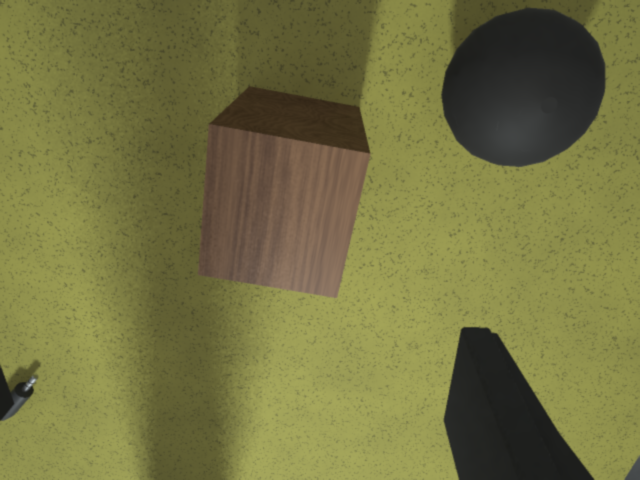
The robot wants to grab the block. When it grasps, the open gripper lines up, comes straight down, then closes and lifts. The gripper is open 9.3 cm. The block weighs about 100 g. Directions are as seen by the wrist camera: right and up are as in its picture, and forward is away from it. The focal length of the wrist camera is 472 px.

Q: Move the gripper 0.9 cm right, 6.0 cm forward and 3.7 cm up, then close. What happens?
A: It's held firmly, and lifts cleanly.

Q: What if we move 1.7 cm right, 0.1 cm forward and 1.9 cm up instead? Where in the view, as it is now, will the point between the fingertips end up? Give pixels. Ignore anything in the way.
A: (308, 275)

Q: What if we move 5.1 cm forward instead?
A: (256, 323)

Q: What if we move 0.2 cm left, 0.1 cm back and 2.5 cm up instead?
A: (213, 244)

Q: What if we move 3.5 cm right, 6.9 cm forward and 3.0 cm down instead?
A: (364, 398)

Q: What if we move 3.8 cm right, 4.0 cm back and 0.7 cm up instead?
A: (470, 401)

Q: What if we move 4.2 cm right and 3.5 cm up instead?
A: (426, 195)

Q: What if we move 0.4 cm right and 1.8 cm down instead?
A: (243, 454)
